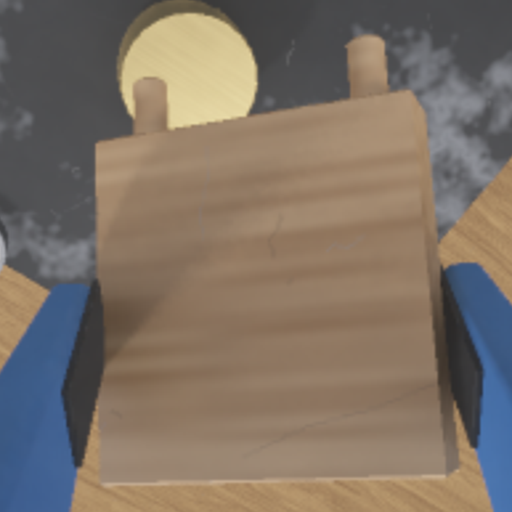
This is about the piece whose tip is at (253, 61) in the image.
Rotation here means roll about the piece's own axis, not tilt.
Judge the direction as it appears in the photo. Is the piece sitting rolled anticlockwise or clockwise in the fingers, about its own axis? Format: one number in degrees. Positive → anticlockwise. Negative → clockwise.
+20
